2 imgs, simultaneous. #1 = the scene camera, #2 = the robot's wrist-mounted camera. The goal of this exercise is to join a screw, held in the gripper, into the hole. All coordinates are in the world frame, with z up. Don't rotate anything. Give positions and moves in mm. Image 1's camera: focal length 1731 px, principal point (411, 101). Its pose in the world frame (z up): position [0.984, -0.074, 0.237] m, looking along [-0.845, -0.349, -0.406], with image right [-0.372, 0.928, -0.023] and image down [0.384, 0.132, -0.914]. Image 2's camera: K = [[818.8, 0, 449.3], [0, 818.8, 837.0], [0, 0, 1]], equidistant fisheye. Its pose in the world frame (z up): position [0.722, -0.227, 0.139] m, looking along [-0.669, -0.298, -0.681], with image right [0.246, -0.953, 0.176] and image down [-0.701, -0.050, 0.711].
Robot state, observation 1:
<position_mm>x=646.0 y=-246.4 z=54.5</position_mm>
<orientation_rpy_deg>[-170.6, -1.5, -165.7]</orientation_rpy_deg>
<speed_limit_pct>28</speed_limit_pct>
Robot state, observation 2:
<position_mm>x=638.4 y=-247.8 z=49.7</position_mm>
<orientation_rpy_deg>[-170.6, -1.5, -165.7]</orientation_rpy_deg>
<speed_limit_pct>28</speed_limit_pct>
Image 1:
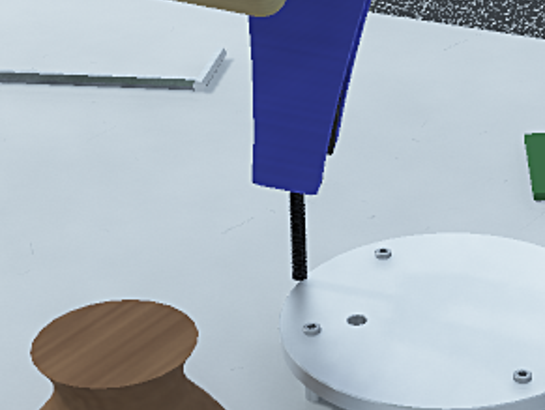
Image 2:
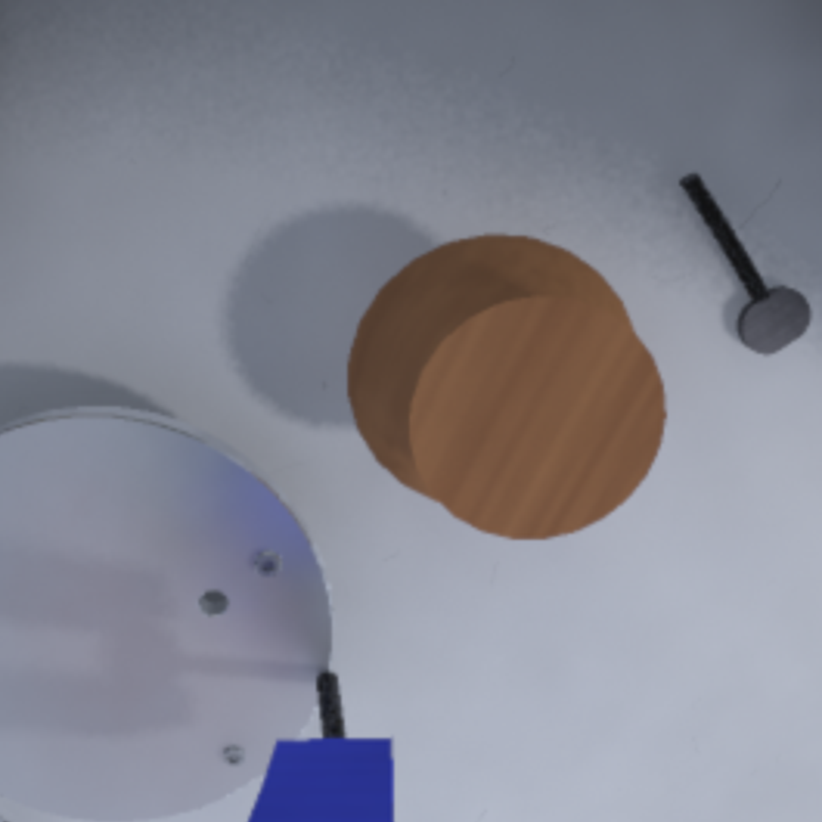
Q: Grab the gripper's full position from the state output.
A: x=638.4 y=-247.8 z=49.7
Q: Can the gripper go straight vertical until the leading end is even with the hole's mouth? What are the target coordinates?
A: x=638.4 y=-247.8 z=48.9
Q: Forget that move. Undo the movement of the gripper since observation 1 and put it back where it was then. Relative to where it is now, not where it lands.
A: x=7.6 y=1.4 z=4.8
